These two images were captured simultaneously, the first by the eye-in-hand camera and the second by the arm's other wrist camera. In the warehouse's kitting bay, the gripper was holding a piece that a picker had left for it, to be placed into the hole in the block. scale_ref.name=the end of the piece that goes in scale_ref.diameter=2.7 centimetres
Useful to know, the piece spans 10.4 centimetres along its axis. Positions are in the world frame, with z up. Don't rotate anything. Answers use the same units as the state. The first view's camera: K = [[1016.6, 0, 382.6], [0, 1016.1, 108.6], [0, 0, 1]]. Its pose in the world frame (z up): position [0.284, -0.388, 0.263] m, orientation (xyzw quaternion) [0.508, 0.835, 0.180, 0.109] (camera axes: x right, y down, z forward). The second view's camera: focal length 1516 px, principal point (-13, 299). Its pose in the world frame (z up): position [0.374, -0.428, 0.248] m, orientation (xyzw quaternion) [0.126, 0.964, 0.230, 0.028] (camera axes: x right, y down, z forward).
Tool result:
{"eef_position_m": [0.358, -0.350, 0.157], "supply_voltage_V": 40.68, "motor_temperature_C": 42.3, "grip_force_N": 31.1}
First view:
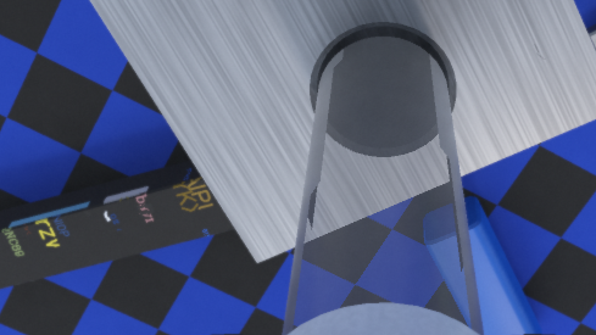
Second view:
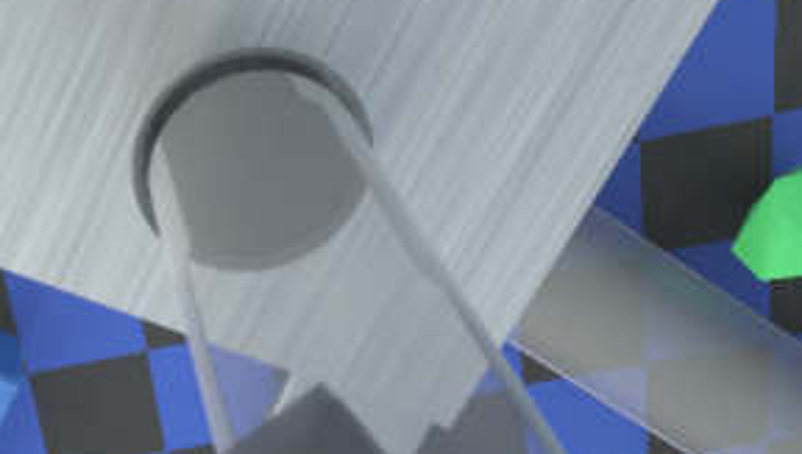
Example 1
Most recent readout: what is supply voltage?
40.68 V
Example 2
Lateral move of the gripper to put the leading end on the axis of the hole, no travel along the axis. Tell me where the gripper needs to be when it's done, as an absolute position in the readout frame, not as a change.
[0.358, -0.350, 0.157]
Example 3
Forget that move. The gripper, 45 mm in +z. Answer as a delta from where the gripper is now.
[0.000, 0.000, 0.045]
